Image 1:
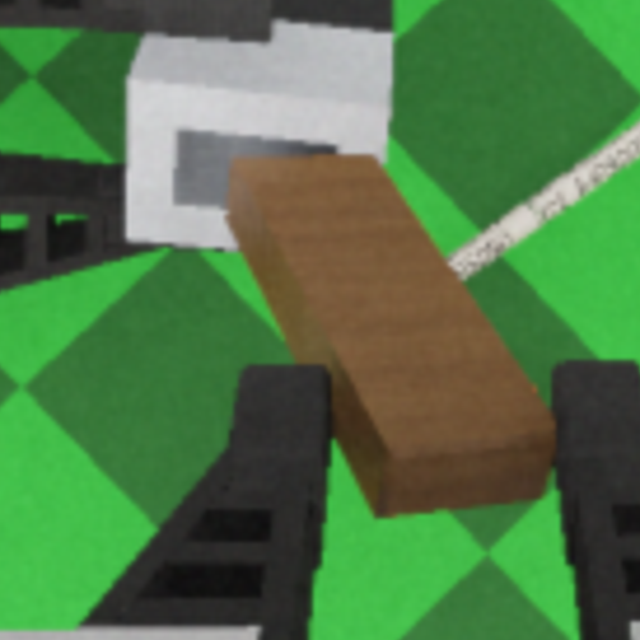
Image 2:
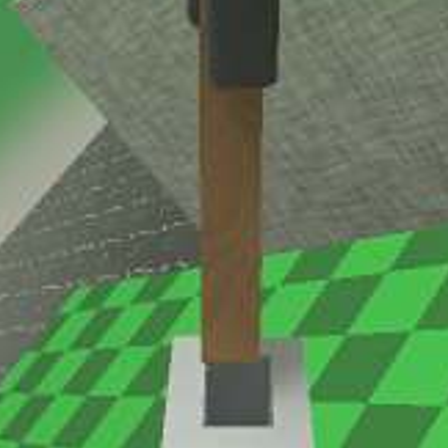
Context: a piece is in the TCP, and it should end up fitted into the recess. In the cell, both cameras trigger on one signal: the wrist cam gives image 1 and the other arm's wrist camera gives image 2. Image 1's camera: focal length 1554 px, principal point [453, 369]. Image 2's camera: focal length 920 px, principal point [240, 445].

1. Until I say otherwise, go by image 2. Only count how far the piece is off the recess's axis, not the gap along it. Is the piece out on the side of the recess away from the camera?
Yes
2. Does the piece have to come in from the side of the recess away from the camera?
Yes
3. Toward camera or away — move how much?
5 mm toward the camera.
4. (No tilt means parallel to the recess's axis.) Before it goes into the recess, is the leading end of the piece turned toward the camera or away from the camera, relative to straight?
toward
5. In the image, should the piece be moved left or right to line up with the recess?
Right
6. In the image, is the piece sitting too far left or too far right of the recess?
Left
